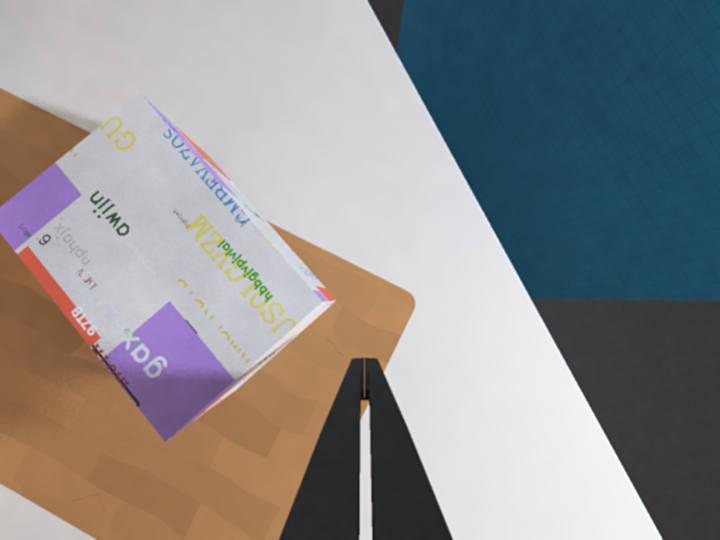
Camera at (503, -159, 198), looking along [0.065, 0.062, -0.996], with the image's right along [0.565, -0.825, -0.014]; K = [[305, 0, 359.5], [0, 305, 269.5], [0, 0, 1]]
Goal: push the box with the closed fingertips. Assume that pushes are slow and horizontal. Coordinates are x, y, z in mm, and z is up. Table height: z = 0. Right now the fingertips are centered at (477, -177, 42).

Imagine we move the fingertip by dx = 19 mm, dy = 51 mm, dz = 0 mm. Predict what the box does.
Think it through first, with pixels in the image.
The push goes from (364, 362) to (303, 273).
In the image, it goes mostly up.
The center of mass is at (193, 266). Projected to the push's height, it's at (182, 264).
The push's line passes right of the center of mass.
Pushing up, right of the center of mass, turns it counterclockwise.
Answer: It slides, and turns counterclockwise by about 10° (seen from above).

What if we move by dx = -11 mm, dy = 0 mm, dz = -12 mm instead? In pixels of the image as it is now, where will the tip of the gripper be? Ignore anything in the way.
(352, 375)
